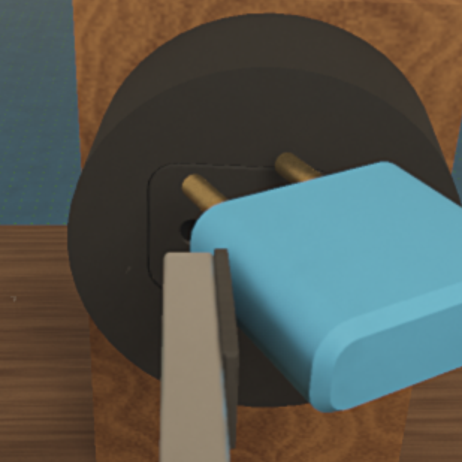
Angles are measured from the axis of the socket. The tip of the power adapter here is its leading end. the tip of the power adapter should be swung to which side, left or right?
right
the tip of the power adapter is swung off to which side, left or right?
left
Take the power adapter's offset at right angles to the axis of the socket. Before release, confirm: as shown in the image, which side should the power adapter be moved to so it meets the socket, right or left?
Right
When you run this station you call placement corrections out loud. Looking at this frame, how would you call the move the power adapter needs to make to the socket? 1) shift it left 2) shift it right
2
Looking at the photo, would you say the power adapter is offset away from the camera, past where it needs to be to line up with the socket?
No
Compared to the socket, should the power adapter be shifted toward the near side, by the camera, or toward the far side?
Toward the far side, 17.2 mm.
